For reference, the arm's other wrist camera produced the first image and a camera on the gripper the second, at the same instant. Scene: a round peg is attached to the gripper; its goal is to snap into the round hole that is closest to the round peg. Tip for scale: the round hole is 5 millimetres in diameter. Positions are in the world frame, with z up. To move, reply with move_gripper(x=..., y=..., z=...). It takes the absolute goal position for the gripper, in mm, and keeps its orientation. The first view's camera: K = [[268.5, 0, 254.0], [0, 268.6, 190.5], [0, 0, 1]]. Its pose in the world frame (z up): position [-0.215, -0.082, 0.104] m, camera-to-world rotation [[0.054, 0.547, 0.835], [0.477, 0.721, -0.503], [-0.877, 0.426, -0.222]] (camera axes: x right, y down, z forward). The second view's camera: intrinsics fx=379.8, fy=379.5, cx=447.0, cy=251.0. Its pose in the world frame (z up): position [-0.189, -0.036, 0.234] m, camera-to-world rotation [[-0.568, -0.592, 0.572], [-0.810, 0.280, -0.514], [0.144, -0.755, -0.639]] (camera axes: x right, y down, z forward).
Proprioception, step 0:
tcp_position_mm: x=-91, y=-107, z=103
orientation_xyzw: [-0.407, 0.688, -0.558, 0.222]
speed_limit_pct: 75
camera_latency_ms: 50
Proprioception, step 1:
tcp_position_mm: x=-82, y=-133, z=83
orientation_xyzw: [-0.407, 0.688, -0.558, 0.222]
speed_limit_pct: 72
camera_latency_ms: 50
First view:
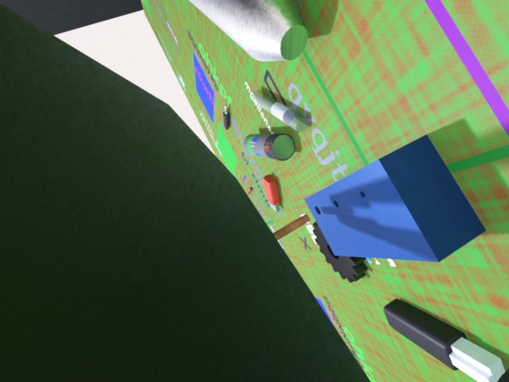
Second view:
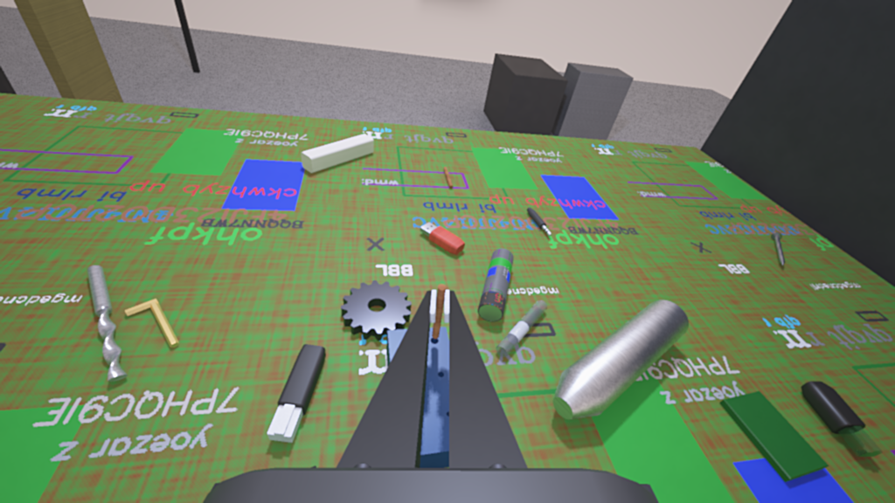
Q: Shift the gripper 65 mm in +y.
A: move_gripper(x=-82, y=-68, z=83)
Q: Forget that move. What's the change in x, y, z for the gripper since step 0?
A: x=9, y=-26, z=-20
